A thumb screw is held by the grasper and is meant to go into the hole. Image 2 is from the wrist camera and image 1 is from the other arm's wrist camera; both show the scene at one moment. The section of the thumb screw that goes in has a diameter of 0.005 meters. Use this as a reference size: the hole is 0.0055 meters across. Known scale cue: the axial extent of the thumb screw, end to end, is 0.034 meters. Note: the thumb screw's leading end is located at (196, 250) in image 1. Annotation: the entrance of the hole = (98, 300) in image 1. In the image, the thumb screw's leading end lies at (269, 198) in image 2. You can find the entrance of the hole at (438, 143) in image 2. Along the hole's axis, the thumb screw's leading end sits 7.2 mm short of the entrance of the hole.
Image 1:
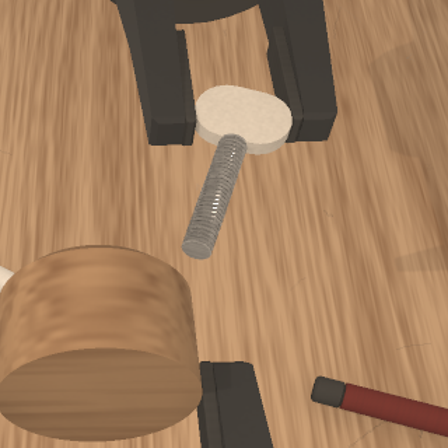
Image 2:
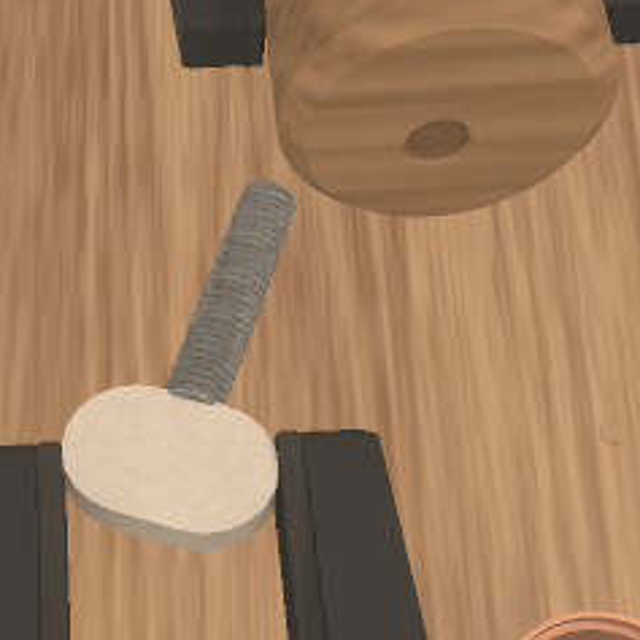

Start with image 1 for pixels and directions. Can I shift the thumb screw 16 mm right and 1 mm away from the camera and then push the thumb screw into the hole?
No. That move goes the wrong way. Tilt the thumb screw's tail end 21° left, pivoting on its tip. Shift the thumb screw 16 mm left and 1 mm away from the camera. Then slide it straight in.
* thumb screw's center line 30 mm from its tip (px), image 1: (244, 112)
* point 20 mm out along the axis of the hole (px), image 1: (93, 201)
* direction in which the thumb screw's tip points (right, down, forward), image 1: [-0.35, 0.84, -0.42]
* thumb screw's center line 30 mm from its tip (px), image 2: (161, 487)
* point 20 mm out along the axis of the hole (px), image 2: (474, 334)
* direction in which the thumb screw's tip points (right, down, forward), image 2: [0.35, -0.78, 0.52]
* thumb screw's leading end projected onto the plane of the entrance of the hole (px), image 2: (262, 132)
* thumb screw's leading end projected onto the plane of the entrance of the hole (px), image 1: (200, 288)
